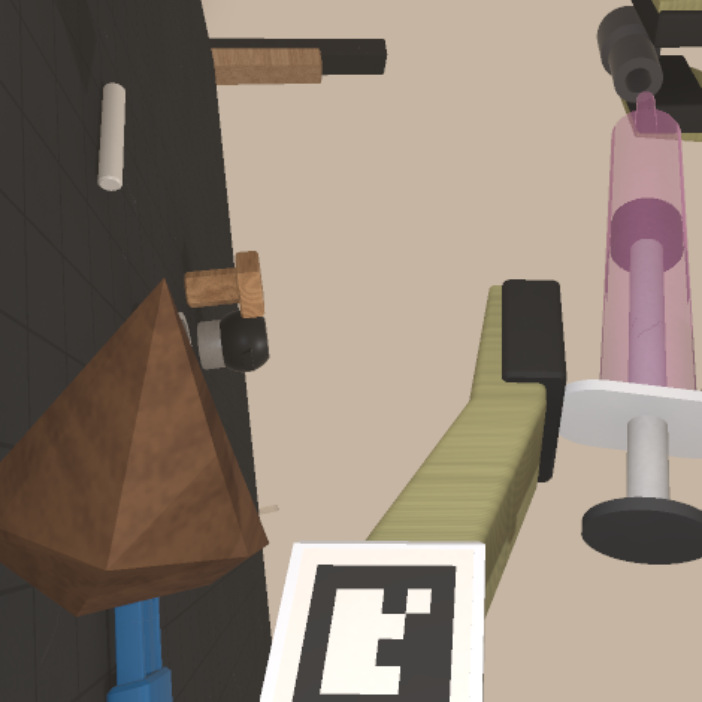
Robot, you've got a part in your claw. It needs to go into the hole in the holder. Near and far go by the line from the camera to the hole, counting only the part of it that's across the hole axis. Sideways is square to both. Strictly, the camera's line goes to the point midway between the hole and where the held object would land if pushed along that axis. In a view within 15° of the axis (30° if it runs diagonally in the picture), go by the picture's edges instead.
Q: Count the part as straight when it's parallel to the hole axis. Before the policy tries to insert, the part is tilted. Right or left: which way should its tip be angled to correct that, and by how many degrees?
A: Left, 8 degrees
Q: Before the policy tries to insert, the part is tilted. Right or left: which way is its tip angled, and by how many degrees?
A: Right, 8 degrees
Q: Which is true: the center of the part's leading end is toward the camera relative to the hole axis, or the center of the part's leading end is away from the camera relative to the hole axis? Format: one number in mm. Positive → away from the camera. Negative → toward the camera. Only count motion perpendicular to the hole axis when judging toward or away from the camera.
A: -1
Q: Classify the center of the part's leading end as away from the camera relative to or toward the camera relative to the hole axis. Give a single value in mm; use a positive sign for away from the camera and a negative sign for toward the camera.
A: -1
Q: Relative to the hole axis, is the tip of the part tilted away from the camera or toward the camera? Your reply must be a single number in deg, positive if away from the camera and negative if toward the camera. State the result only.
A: -1
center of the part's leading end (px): (645, 99)
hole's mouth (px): (638, 80)
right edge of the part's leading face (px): (654, 96)
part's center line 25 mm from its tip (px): (646, 179)
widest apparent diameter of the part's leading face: 18 px
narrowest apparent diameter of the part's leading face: 15 px
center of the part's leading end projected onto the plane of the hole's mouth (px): (638, 74)
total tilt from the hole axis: 9 deg
